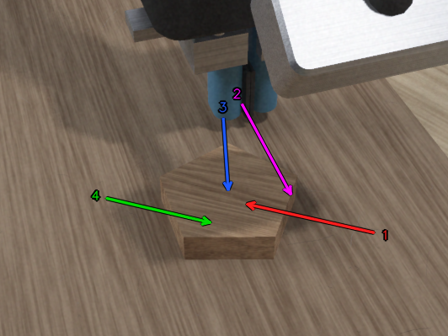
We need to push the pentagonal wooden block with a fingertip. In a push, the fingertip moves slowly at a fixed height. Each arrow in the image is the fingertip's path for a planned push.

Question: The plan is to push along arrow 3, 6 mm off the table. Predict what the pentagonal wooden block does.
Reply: It slides along with almost no turn.
